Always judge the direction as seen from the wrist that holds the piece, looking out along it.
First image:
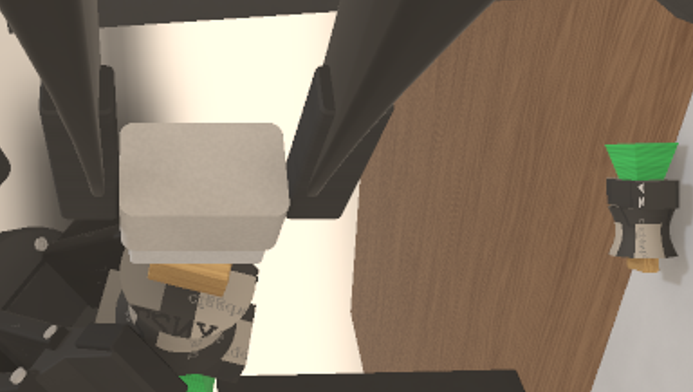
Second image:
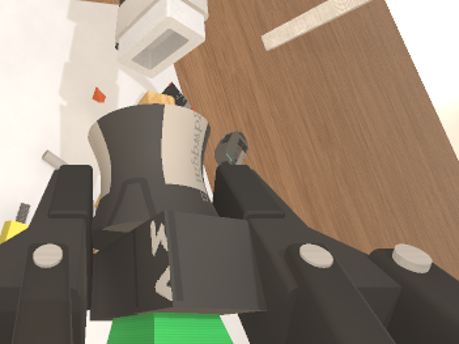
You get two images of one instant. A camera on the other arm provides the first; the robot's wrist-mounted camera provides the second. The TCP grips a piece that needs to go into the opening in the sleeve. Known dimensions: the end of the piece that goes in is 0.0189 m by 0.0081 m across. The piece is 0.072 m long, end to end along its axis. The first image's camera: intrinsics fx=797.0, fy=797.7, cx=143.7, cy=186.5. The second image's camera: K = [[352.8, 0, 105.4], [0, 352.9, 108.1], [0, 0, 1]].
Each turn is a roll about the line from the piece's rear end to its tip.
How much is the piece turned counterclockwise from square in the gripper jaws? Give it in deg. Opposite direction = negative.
-20
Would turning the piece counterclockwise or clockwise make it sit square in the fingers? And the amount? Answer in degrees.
20 degrees counterclockwise
